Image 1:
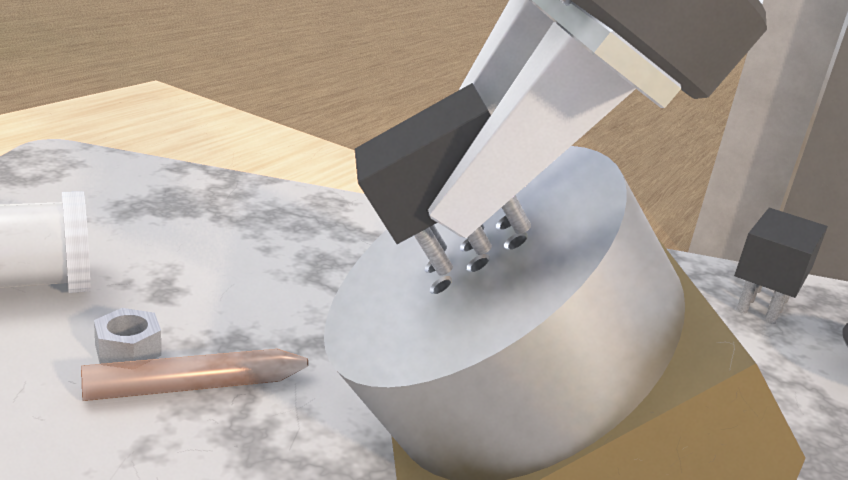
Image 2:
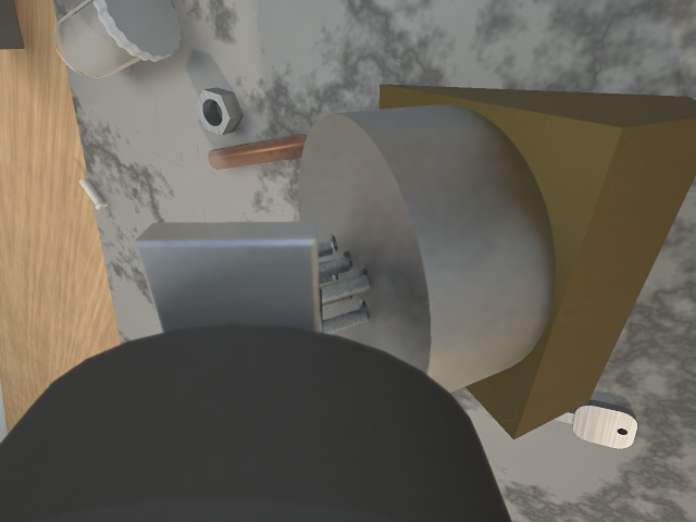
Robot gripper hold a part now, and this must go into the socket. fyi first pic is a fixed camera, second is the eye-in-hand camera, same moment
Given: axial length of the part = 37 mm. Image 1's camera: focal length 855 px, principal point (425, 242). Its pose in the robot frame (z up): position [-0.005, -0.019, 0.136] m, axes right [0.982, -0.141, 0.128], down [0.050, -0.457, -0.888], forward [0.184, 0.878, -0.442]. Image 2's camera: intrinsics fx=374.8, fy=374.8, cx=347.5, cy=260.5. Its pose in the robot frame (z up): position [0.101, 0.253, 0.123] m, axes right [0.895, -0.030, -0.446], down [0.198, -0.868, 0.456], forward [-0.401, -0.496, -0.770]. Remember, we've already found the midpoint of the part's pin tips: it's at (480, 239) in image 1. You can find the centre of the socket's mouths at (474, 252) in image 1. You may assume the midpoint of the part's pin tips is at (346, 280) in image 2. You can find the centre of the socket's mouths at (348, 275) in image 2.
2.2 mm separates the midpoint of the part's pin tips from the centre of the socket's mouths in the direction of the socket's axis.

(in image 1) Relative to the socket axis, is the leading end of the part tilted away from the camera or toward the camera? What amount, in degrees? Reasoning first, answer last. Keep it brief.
Leading end at (480, 239)
30 mm back along its center line: (429, 152)
If it were straight, that would be at (424, 156)
The difference has a component of 0.7 px away from the camera
At about 1.41 px/mm, that's 0.7 / 1.41 = 0.5 mm
Its rear end leans asin(0.5 / 30) = 1° that way, so its leading end points toward the camera
Final answer: toward, 1°
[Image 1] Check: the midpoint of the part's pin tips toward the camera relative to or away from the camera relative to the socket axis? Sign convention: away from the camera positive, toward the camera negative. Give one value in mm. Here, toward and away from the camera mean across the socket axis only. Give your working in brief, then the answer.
Image 1: leading end at (480, 239), socket at (474, 252)
Image 2: leading end at (346, 280), socket at (348, 275)
Let g be the gap along the axis, d the offset away from image 1's camera, and s the offset to the right in image 1
s ≈ 3.4 mm
In image 1 it looks 2.0 mm out along the axis: 0.88 g + 0.48 d = 2.0
In image 2 it looks 1.4 mm across the axis (down is positive): -0.88 d + 0.47 s = 1.4
Solving: g = 2.2 mm, d = 0.2 mm
Final answer: 0.2
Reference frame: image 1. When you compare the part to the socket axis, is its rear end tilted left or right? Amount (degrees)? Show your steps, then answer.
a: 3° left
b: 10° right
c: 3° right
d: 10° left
Leading end at (480, 239)
30 mm back along its center line: (429, 152)
If it were straight, that would be at (424, 156)
The difference has a component of 6.6 px right
At about 3.81 px/mm, that's 6.6 / 3.81 = 1.7 mm
Its rear end leans asin(1.7 / 30) = 3° that way, so its leading end points left
Final answer: c
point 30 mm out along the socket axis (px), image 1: (418, 170)
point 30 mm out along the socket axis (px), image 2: (258, 297)
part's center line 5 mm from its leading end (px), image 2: (332, 283)
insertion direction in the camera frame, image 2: [0.91, -0.22, 0.36]
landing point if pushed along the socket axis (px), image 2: (352, 278)
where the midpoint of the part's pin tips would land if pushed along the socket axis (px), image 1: (484, 245)
